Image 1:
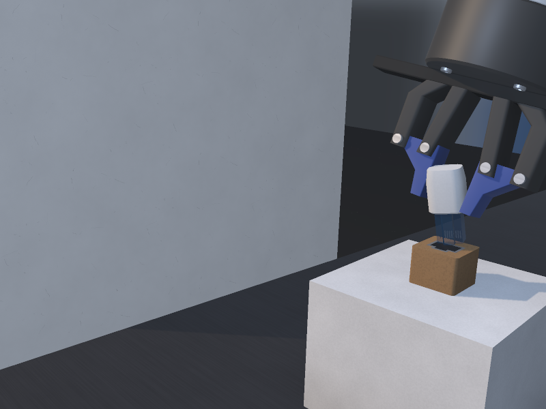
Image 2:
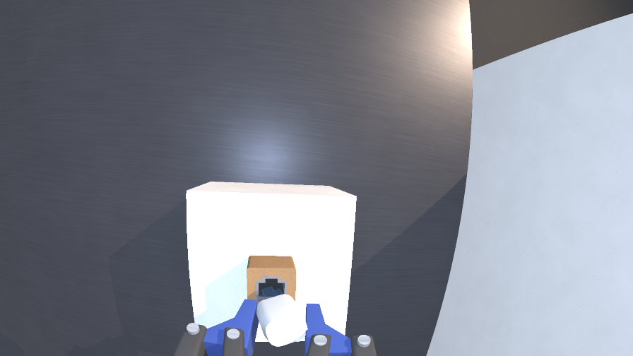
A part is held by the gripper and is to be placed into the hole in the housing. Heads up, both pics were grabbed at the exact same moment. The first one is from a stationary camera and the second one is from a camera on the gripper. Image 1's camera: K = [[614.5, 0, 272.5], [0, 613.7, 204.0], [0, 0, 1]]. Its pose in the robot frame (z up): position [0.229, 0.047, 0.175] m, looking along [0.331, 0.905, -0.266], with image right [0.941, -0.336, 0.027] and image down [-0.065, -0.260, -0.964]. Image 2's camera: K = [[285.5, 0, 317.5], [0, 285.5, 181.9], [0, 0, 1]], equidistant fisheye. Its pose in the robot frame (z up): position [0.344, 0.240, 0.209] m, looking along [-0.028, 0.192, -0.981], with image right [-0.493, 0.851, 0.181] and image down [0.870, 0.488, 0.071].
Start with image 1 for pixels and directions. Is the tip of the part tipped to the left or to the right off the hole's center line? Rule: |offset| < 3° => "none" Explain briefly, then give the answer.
Tip at (451, 241)
30 mm back along its center line: (445, 178)
If it were straight, that would be at (458, 177)
The difference has a component of 12.8 px to the left
At about 2.32 px/mm, that's 12.8 / 2.32 = 5.5 mm
Its tail end leans asin(5.5 / 30) = 11° that way, so its tip points to the right
Final answer: right
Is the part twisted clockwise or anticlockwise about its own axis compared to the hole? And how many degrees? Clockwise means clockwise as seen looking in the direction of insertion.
anticlockwise, 15°
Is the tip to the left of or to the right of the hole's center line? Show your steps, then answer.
Tip at (451, 241), hole at (445, 246)
Gap along the axis ≈ 2.0 mm
Pushed straight in, it lands at (451, 245)
Its miss has a component of 5.1 px to the right
Scale that way ≈ 2.27 px/mm
Offset = 5.1 / 2.27 = 2.2 mm
Final answer: right
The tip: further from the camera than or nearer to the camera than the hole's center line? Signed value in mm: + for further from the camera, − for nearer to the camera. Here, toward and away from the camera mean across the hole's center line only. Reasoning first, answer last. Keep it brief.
Image 1: tip at (451, 241), hole at (445, 246)
Image 2: tip at (269, 297), hole at (271, 289)
Let g be the gap along the axis, d the offset away from image 1's camera, and s the offset to the right in image 1
s ≈ 2.3 mm
In image 1 it looks 2.7 mm out along the axis: 0.95 g + 0.31 d = 2.7
In image 2 it looks 3.8 mm out along the axis: 0.43 g + 0.83 d + 0.34 s = 3.8
Solving: g = 2.0 mm, d = 2.6 mm
Final answer: +2.6
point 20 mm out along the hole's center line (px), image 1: (450, 204)
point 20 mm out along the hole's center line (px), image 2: (273, 310)
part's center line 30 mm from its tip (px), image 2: (283, 324)
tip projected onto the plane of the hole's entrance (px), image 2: (269, 295)
